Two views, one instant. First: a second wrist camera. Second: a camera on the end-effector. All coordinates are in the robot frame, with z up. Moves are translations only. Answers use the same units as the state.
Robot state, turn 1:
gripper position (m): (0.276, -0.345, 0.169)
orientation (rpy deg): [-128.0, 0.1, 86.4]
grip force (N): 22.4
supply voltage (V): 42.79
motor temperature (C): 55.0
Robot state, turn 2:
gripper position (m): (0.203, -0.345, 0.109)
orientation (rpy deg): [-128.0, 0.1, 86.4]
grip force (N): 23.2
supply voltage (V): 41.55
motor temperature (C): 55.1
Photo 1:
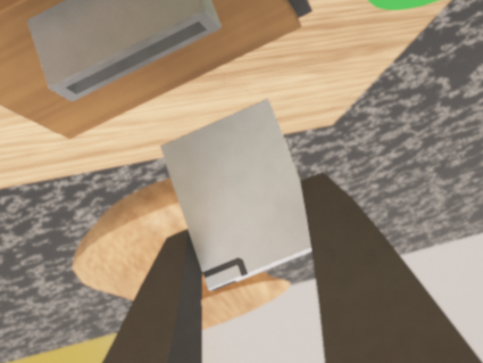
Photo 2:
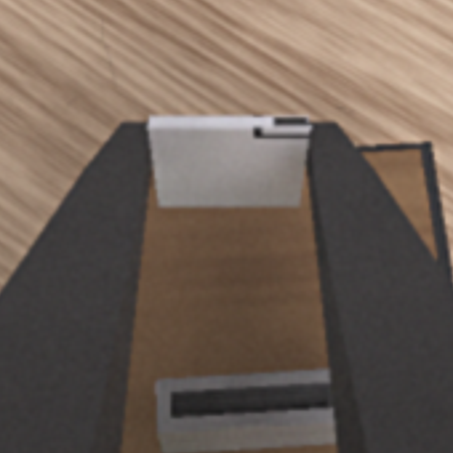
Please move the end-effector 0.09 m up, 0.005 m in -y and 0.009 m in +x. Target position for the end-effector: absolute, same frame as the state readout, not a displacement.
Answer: (0.212, -0.350, 0.199)
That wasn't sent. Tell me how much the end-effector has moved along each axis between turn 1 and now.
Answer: (-0.073, 0.000, -0.060)
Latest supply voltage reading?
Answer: 41.55 V
